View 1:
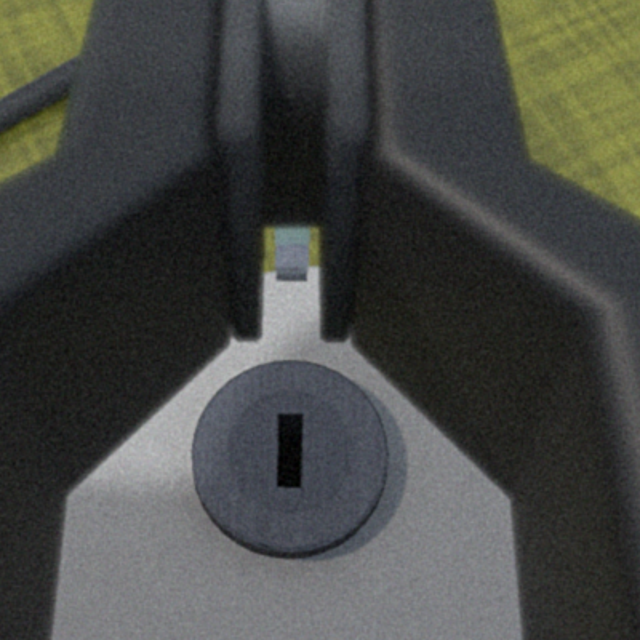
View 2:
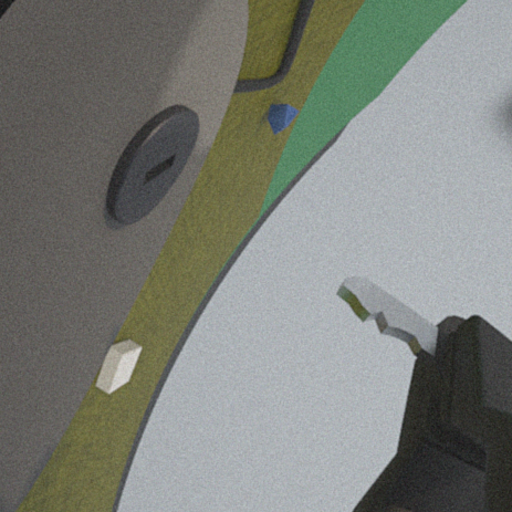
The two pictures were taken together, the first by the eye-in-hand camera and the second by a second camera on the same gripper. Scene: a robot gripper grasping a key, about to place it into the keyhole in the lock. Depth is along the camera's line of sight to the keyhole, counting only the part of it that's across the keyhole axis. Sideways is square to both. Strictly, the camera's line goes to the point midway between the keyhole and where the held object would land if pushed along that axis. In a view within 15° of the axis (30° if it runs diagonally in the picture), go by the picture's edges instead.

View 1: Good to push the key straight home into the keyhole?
Yes. It's lined up and straight, so push it straight in.
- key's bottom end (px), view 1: [291, 268]
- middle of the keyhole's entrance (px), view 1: [290, 450]
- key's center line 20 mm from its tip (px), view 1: [293, 141]
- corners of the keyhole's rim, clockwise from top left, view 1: [277, 413], [303, 413], [302, 487], [276, 487]
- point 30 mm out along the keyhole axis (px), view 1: [291, 334]
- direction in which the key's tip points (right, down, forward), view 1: [-0.01, 0.62, 0.79]
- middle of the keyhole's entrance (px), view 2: [159, 168]
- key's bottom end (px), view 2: [341, 285]
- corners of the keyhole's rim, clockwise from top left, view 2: [146, 172], [176, 153], [171, 165], [142, 186]
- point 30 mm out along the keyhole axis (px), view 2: [283, 248]
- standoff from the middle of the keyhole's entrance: 43.0 mm
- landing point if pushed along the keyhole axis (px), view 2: [160, 168]
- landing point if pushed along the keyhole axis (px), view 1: [289, 449]
